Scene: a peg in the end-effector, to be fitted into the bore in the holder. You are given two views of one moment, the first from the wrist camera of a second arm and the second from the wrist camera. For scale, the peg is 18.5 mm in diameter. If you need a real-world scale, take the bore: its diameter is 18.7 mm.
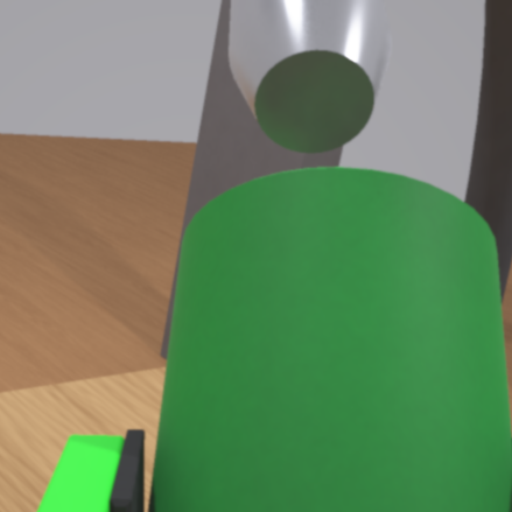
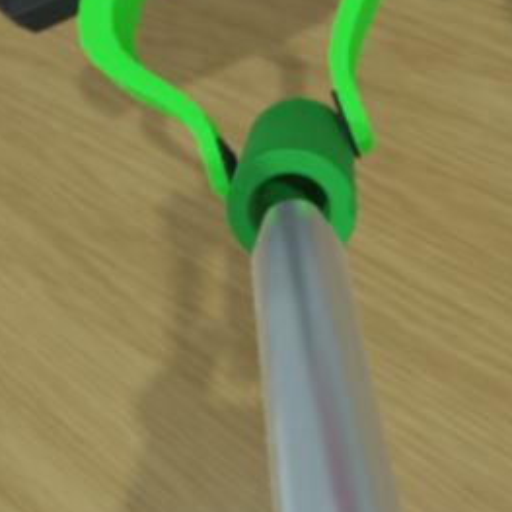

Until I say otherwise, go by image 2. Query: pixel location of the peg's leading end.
x=292, y=223
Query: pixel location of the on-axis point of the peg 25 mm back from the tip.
x=306, y=310
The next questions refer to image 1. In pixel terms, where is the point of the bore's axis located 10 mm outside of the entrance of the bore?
x=336, y=177
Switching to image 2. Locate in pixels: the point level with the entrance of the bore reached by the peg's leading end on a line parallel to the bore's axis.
x=296, y=192
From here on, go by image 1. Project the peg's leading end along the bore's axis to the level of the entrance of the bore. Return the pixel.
x=308, y=233
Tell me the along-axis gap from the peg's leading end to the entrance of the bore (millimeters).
16.3
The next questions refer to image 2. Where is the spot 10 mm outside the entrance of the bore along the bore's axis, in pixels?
x=288, y=231
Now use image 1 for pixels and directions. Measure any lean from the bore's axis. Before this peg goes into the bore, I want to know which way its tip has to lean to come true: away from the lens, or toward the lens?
Away from the lens
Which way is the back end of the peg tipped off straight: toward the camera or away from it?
The back end is tipped away from the camera.
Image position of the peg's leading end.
x=314, y=103
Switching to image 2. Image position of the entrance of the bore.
x=291, y=212
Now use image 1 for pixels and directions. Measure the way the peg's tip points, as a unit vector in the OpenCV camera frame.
[-0.06, 0.67, -0.74]
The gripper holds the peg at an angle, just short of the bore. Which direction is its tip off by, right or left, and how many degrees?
Right, 4 degrees
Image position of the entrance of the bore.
x=334, y=258
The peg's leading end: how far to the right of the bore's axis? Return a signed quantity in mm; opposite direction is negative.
-2.6
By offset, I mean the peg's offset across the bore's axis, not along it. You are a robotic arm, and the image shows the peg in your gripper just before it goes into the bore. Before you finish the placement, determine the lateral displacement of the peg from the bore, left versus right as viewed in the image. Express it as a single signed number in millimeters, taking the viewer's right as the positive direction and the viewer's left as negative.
-2.6 mm
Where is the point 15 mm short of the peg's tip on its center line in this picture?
x=308, y=35
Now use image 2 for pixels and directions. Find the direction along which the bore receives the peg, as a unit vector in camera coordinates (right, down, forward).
[0.01, -0.50, 0.86]
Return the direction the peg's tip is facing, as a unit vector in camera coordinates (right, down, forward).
[-0.14, -0.71, 0.69]
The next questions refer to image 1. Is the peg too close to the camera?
Yes.
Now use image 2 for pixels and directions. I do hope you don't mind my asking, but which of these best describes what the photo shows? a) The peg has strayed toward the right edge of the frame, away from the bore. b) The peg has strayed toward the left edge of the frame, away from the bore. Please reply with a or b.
a
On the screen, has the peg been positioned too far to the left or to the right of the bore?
It has been positioned too far to the right.
